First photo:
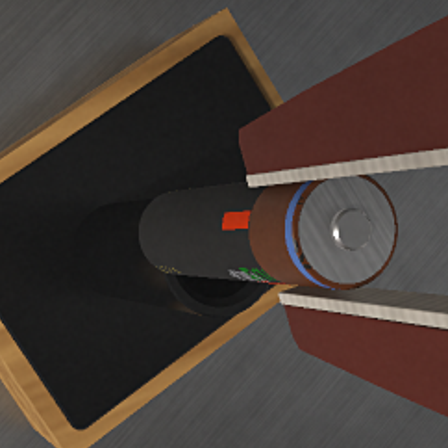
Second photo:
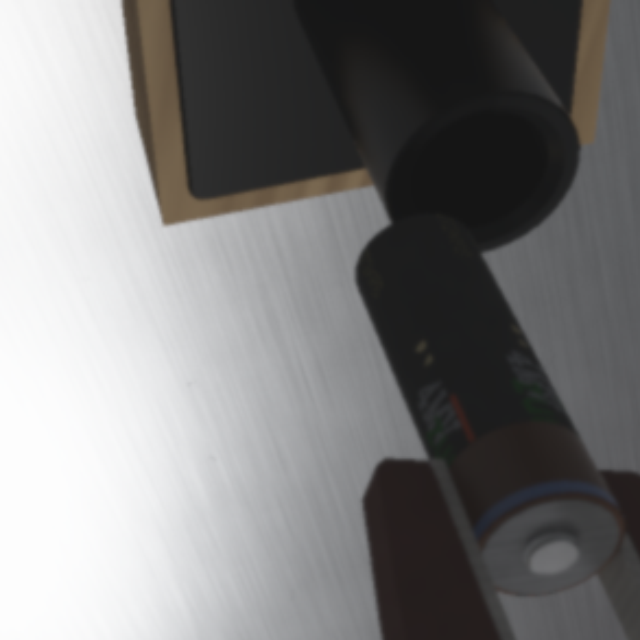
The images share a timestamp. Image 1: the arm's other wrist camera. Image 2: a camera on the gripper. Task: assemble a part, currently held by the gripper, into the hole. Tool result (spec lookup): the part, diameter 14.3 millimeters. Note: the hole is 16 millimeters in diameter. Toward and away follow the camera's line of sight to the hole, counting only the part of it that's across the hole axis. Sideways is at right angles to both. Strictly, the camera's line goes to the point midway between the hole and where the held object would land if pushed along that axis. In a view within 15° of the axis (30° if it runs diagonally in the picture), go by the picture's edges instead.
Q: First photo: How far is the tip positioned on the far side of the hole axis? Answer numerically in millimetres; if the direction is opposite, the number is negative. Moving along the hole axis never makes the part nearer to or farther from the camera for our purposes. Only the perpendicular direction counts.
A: -10.7

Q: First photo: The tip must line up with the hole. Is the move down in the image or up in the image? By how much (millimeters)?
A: 3.7 mm down

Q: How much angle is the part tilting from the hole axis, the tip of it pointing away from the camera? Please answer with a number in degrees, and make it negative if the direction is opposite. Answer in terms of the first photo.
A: -0.7
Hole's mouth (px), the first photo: [220, 254]
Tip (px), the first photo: [176, 232]
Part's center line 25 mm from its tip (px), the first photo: [246, 231]
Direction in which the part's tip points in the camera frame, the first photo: [-0.24, 0.01, 0.97]
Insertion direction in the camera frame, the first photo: [-0.22, 0.01, 0.97]
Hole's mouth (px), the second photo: [482, 178]
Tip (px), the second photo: [413, 262]
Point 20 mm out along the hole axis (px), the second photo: [535, 274]
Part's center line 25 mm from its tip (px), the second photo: [474, 389]
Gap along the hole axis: 5.1 mm
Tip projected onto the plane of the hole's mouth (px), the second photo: [403, 239]
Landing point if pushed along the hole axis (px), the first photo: [165, 232]
